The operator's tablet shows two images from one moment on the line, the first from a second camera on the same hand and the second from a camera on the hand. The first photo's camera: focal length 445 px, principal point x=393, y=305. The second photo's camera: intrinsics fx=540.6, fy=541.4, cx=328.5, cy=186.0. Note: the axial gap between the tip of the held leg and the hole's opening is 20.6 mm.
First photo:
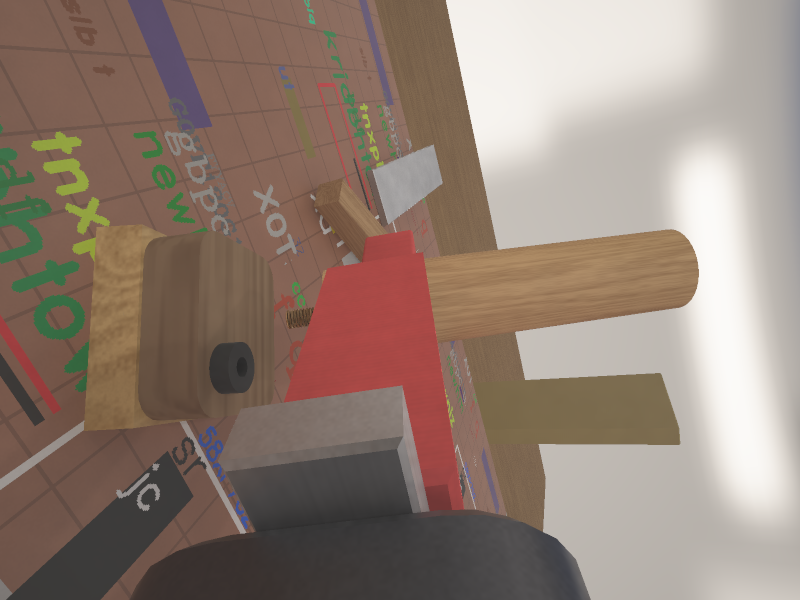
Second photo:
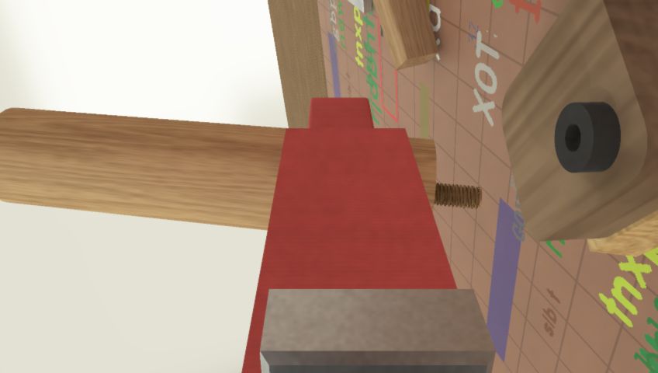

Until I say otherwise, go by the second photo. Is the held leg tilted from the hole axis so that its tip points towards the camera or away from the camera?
towards
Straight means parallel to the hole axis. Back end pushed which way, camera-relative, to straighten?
Toward the camera.
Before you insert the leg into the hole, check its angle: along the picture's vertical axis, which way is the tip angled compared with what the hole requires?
Down
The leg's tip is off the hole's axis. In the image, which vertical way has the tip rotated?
Down
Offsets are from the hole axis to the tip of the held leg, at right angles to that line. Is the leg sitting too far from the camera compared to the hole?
Yes
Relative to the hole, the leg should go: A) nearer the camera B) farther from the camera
A
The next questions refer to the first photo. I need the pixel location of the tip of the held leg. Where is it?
x=287, y=319
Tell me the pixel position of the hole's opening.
x=242, y=367
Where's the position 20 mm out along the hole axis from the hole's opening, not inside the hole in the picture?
x=298, y=363
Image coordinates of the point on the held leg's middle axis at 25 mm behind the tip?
x=368, y=309
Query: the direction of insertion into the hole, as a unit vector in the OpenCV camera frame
[-0.98, 0.09, 0.17]
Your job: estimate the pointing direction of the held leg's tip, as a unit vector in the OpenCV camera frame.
[-0.99, 0.13, -0.01]
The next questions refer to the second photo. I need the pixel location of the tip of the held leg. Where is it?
x=479, y=197
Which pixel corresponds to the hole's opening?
x=572, y=137
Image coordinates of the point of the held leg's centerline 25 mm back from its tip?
x=380, y=188
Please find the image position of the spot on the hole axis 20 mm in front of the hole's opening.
x=493, y=140
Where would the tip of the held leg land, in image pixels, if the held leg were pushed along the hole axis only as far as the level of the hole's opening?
x=556, y=194
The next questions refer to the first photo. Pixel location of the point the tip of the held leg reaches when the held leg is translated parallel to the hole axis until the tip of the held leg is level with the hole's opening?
x=226, y=325
